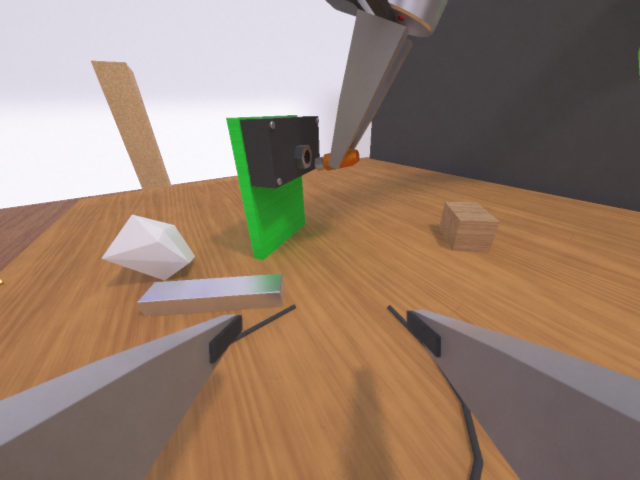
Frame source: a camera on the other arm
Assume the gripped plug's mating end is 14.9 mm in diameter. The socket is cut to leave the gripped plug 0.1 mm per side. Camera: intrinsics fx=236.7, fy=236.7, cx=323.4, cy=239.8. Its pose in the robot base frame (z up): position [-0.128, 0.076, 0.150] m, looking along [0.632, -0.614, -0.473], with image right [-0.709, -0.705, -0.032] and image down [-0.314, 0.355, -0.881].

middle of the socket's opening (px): (307, 156)
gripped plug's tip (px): (316, 164)
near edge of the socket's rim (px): (304, 156)
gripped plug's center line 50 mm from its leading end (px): (356, 155)
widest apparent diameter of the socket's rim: 14 px
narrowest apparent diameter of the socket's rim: 6 px
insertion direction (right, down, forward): [-0.92, -0.16, 0.35]
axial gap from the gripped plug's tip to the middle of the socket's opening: 4.5 mm
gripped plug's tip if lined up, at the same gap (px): (310, 157)
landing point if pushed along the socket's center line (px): (312, 164)

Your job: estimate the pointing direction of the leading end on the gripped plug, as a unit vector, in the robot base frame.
[0.90, 0.36, -0.23]

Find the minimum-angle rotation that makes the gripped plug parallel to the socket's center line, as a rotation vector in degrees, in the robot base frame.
[5, -12, 1]

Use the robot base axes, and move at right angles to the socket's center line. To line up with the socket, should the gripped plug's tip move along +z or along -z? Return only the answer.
+z

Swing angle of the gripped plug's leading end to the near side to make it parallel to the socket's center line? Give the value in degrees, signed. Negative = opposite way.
3

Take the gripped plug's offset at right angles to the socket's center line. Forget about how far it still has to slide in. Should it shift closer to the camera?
Yes

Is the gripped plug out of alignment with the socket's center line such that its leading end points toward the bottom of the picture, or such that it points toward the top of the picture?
down
